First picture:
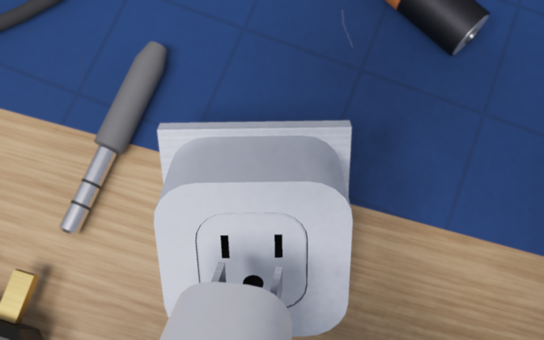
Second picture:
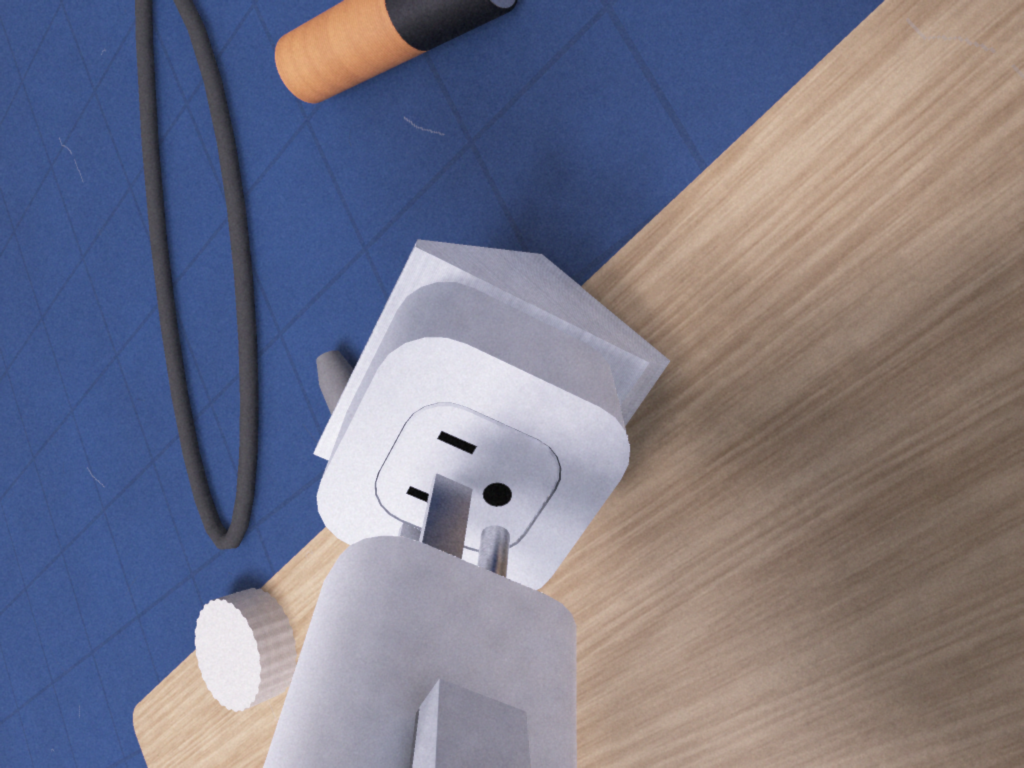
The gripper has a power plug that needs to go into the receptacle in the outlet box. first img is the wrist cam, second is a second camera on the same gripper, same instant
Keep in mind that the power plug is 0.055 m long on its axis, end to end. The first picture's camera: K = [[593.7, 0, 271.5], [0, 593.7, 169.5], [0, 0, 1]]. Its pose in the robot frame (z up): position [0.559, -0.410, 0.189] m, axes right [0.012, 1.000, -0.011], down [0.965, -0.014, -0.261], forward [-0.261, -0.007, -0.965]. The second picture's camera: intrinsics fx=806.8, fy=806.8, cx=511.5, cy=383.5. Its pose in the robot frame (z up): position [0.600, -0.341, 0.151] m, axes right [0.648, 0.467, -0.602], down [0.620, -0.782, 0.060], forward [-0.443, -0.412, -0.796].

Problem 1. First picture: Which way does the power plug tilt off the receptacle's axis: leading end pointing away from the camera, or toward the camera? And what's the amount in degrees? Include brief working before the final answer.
If it were straight, the power plug would be seen about 40° from end-on
It's seen about 41° from end-on
Its rear end leans 41 - 40 = 1° away from the camera, so its leading end points toward the camera
Answer: Toward, 1°
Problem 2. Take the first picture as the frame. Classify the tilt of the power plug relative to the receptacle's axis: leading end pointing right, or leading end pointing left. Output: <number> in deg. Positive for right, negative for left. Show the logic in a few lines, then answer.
Leading end at [251, 292]
10 mm back along its center line: [242, 323]
If it were straight, that would be at [249, 323]
The difference has a component of 6.9 px left
At about 4.75 px/mm, that's 6.9 / 4.75 = 1.5 mm
Its rear end leans asin(1.5 / 10) = 9° that way, so its leading end points right
Answer: +9
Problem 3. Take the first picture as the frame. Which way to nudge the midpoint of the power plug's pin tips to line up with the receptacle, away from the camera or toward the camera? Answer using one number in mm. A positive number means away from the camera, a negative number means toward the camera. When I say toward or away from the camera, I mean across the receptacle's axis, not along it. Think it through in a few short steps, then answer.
The first picture: leading end at [251, 292], receptacle at [252, 264]
The second picture: leading end at [463, 519], receptacle at [467, 481]
Let g be the gap along the axis, d the offset away from the first picture's camera, and s the offset to the right in the first picture
s ≈ 0.0 mm
In the first picture it looks 6.4 mm out along the axis: 0.6 g + 0.8 d = 6.4
In the second picture it looks 0.0 mm across the axis (right is positive): 0.9 d + 0.44 s = 0.0
Solving: g = 10.7 mm, d = 0.0 mm
Answer: 0.0
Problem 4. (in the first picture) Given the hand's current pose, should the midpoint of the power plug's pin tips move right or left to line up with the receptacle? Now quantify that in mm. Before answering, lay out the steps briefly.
Leading end at [251, 292], receptacle at [252, 264]
Gap along the axis ≈ 10.8 mm
Pushed straight in, it lands at [252, 263]
Its miss has a component of 0.2 px right
Scale that way ≈ 4.14 px/mm
Offset = 0.2 / 4.14 = 0.0 mm
Answer: 0.0 mm
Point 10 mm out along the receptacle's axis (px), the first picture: [251, 290]
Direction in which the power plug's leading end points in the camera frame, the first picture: [0.14, -0.47, 0.87]
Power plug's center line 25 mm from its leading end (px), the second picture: [443, 650]
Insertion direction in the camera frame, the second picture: [0.00, -0.47, 0.88]
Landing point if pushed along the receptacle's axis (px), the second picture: [467, 481]
